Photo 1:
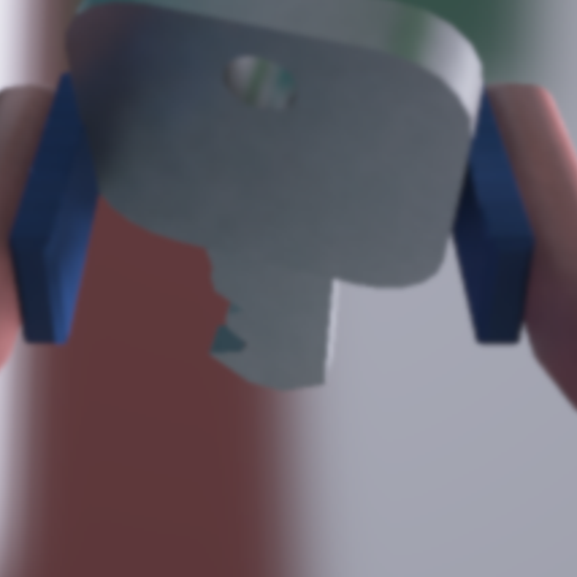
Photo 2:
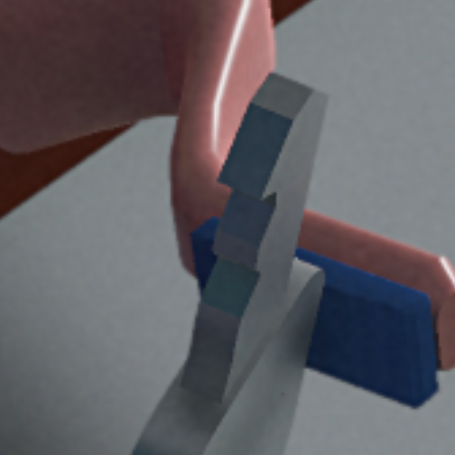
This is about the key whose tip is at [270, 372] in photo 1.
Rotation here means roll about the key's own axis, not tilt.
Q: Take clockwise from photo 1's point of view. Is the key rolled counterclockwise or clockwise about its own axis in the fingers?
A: clockwise

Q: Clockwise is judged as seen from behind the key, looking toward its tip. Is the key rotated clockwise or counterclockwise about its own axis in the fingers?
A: clockwise

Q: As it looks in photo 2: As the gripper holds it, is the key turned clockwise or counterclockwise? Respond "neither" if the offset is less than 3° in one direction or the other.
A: counterclockwise
